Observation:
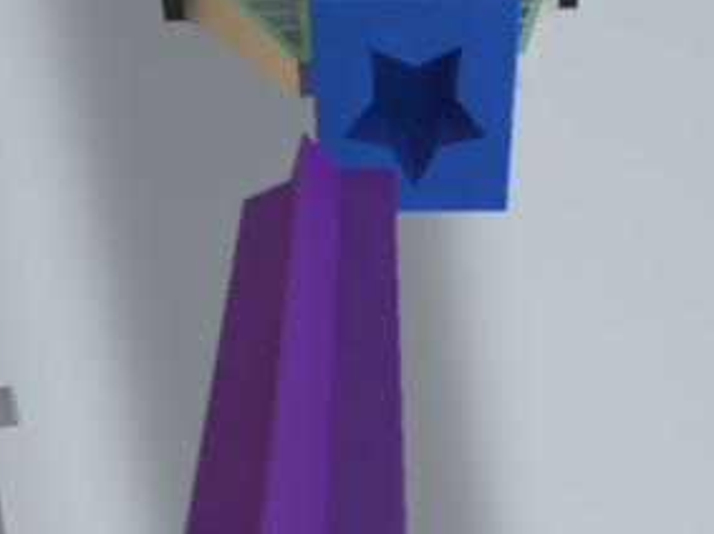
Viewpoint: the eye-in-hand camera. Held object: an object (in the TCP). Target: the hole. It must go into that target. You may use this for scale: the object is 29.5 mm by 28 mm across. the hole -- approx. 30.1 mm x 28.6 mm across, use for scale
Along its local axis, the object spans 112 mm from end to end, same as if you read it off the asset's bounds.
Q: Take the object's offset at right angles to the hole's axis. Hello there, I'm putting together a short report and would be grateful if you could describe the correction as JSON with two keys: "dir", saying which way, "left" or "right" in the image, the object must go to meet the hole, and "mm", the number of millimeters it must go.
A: {"dir": "right", "mm": 18}
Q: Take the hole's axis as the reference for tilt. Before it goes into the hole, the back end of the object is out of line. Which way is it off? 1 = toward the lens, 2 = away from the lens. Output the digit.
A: 2
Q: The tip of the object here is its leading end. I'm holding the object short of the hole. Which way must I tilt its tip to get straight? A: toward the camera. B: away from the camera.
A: B
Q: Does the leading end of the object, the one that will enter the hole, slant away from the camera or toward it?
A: toward
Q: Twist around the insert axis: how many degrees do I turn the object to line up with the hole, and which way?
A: 25°, counterclockwise
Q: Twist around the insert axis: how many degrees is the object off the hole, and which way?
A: 25°, clockwise
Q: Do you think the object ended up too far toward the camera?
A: No
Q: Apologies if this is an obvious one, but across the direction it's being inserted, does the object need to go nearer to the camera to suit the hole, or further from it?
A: nearer
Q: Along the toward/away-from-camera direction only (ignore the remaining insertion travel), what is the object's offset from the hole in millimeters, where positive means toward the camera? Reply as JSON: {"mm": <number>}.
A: {"mm": -11}
